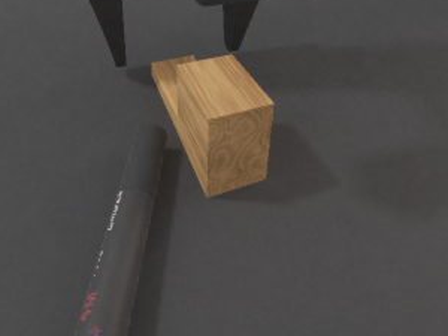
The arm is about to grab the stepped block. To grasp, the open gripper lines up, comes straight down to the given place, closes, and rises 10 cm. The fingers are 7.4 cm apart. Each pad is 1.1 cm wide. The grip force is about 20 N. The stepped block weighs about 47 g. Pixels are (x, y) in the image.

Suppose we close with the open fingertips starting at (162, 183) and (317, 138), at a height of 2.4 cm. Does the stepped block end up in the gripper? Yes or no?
Yes
